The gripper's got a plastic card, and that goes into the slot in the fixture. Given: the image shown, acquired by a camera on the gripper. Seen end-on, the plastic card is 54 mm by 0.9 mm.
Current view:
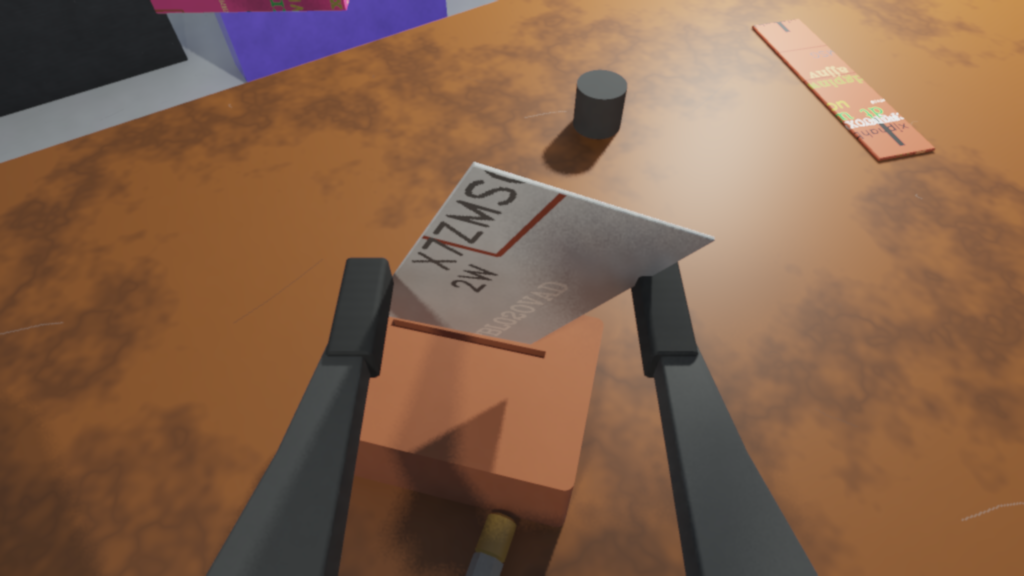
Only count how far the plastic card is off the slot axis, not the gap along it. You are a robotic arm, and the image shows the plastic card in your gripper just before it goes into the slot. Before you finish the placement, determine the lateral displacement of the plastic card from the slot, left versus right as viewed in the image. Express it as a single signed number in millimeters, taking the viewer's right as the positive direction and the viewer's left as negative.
-4.0 mm

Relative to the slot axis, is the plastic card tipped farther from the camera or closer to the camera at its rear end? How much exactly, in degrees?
19.6° closer

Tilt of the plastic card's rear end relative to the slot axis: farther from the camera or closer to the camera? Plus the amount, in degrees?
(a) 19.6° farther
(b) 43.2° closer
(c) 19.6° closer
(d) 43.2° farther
c

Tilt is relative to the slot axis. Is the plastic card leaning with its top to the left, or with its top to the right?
Top to the right

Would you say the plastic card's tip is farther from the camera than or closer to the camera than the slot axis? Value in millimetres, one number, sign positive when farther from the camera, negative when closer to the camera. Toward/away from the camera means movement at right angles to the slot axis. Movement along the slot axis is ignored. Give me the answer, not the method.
-8.7

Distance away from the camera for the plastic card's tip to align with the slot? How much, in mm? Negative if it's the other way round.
8.7

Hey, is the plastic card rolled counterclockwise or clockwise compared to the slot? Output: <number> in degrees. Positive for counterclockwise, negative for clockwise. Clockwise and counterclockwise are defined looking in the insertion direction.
14.0

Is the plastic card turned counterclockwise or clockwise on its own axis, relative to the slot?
counterclockwise
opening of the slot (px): [467, 338]
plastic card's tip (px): [453, 328]
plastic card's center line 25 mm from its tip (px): [483, 303]
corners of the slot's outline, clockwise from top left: [393, 319], [546, 351], [544, 358], [390, 325]
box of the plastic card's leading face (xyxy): [372, 310, 526, 343]
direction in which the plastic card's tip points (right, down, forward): [-0.42, 0.33, 0.84]
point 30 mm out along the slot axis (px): [461, 286]
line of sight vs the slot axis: 32.7°
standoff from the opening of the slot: 20.5 mm
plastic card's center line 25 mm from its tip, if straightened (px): [446, 278]
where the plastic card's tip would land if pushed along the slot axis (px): [458, 361]
